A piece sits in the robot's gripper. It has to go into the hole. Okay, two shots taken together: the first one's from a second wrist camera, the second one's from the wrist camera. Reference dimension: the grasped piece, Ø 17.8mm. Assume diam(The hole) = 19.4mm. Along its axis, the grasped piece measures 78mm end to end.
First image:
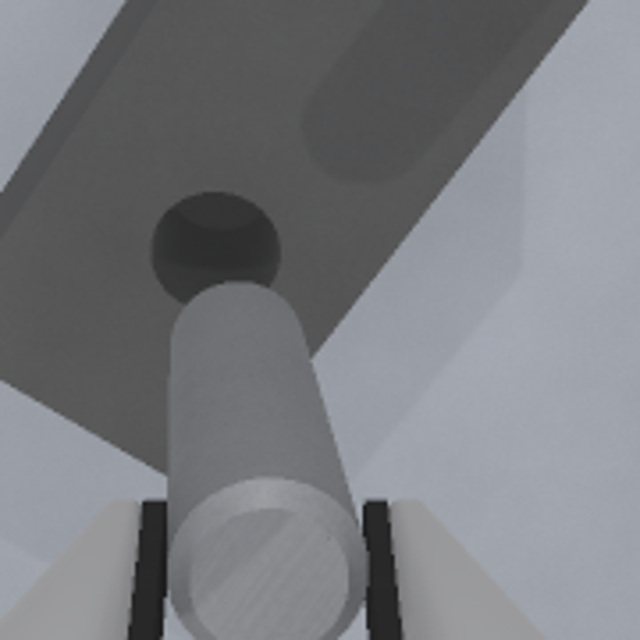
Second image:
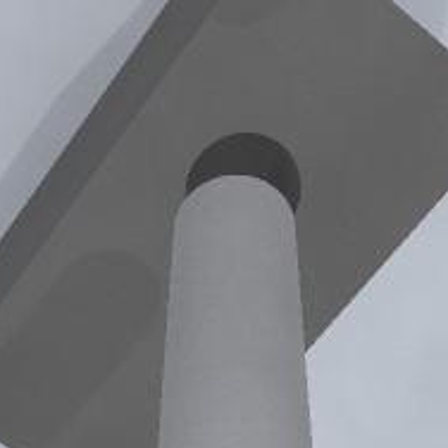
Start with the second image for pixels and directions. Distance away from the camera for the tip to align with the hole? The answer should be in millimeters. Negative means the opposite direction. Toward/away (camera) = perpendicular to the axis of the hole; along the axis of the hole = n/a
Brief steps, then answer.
The second image: tip at (234, 225), hole at (243, 191)
The first image: tip at (236, 343), hole at (215, 253)
Let g be the gap along the axis, d the offset away from the second image's camera, and s the offset to the right in the second image
s ≈ -2.7 mm
In the second image it looks 4.2 mm out along the axis: 0.28 g + 0.96 d + 0.02 s = 4.2
In the first image it looks 11.8 mm out along the axis: 0.38 g - 0.84 d + 0.38 s = 11.8
Solving: g = 26.5 mm, d = -3.3 mm
=> 3.3
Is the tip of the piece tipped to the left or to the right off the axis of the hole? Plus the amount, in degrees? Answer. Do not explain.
right, 6°
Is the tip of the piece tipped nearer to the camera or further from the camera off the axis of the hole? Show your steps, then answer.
Tip at (234, 225)
50 mm back along its center line: (234, 420)
If it were straight, that would be at (265, 354)
The difference has a component of 58.2 px further from the camera
At about 7.78 px/mm, that's 58.2 / 7.78 = 7.5 mm
Its tail end leans asin(7.5 / 50) = 9° that way, so its tip points nearer to the camera
=> nearer
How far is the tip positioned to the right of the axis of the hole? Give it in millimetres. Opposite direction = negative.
-2.7
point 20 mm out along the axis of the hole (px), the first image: (211, 309)
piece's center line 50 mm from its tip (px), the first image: (254, 472)
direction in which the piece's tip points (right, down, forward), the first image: [-0.05, -0.25, 0.97]
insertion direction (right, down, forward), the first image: [0.00, -0.42, 0.91]
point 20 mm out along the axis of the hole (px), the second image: (253, 227)
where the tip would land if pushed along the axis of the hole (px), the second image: (222, 178)
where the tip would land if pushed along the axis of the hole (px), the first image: (239, 265)
